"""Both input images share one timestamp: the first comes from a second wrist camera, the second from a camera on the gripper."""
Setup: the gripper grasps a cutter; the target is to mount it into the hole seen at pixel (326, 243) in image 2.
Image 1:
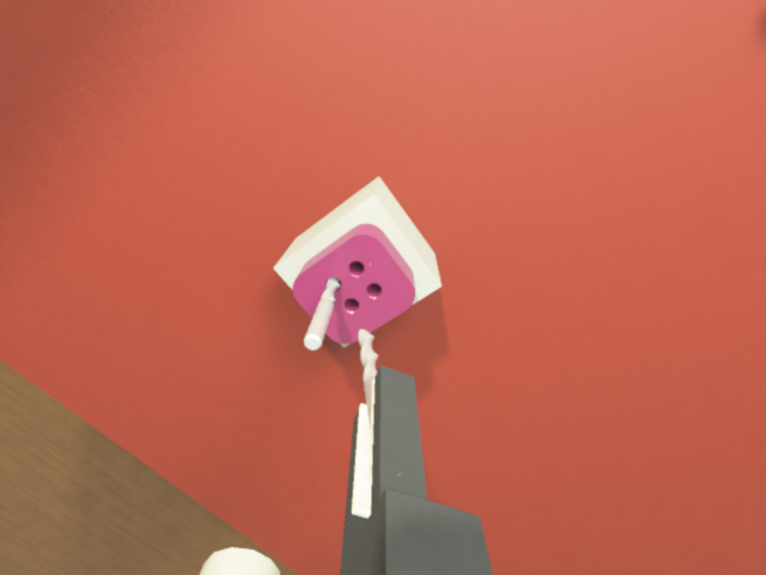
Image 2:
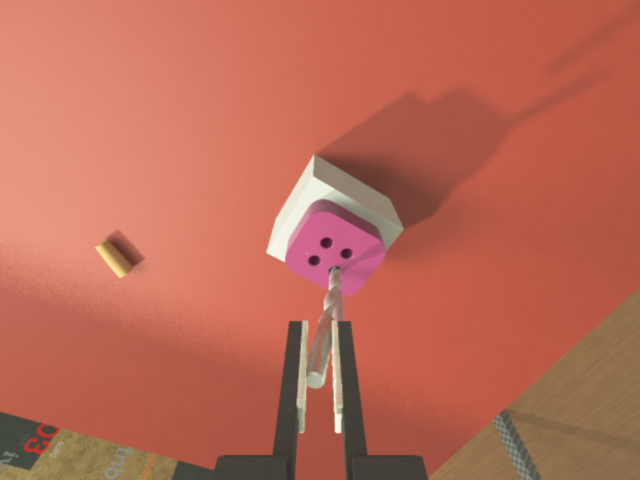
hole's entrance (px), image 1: [374, 290]
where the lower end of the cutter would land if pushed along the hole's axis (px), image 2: [335, 242]
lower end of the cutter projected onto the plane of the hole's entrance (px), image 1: [371, 299]
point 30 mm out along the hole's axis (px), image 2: [327, 273]
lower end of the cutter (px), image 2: [338, 274]
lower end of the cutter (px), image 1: [365, 334]
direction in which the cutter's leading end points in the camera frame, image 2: [0.15, -0.37, 0.92]
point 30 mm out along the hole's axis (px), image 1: [369, 322]
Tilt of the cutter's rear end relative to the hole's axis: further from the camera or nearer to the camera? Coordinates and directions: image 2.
nearer
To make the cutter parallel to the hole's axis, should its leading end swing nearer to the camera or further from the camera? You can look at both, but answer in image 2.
nearer
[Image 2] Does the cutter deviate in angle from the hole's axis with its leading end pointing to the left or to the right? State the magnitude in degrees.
right, 8.2 degrees
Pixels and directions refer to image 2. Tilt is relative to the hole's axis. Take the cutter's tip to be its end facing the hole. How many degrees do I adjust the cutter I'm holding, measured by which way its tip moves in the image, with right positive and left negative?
-8.2°
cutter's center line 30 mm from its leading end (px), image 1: [371, 372]
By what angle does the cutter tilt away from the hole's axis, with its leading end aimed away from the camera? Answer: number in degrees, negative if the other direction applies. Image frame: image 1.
6.9
